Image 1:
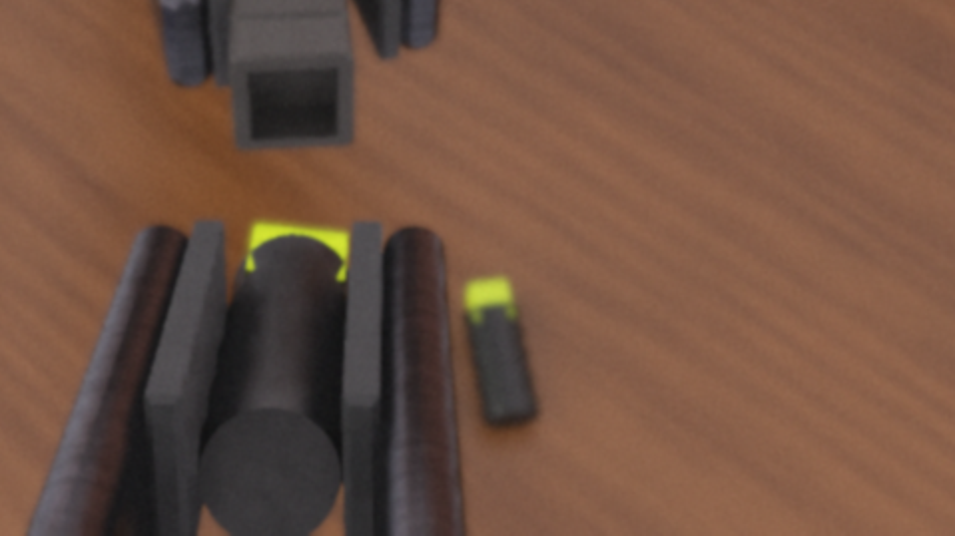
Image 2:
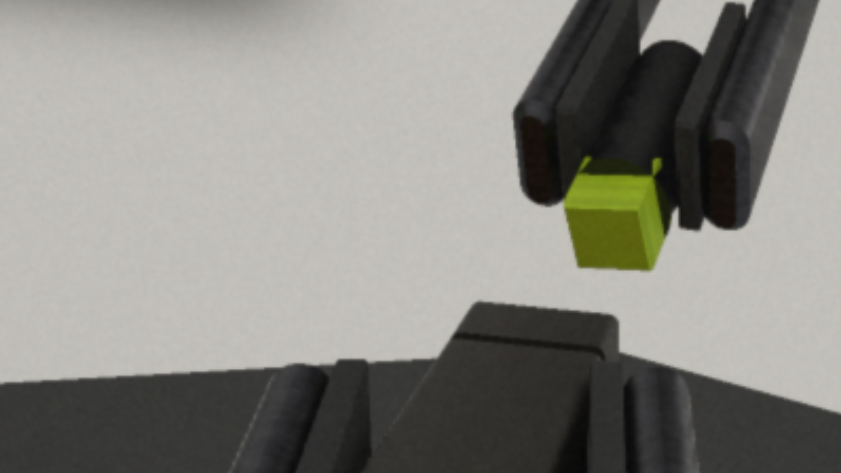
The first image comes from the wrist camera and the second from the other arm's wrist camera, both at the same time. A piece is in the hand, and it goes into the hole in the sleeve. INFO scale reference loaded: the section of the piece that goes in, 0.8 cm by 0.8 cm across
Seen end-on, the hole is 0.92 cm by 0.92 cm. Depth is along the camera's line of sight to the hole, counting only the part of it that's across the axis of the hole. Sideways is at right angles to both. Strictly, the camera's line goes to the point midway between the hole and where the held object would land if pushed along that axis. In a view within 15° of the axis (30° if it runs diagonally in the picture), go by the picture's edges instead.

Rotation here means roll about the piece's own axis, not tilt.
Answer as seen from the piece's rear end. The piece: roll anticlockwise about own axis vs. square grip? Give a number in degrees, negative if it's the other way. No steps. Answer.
-7
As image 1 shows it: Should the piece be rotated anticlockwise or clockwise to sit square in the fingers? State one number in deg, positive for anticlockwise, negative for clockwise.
7
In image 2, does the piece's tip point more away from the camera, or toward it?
toward
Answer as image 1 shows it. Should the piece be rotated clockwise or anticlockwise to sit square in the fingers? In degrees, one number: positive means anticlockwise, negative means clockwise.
7
